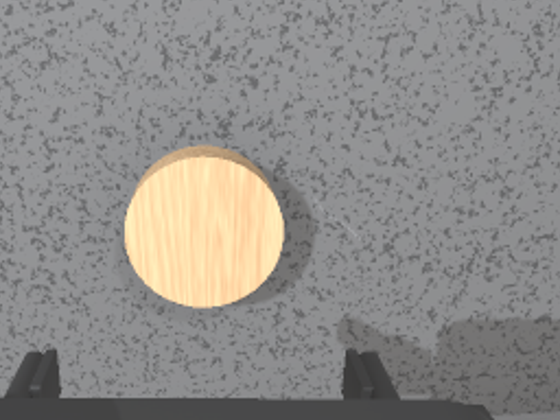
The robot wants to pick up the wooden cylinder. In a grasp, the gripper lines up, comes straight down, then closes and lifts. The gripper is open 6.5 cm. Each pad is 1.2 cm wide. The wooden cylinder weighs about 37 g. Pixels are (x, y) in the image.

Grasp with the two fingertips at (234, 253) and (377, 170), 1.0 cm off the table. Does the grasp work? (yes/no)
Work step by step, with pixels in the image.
Way in: a finger hits the wooden cylinder at (239, 276).
Answer: no
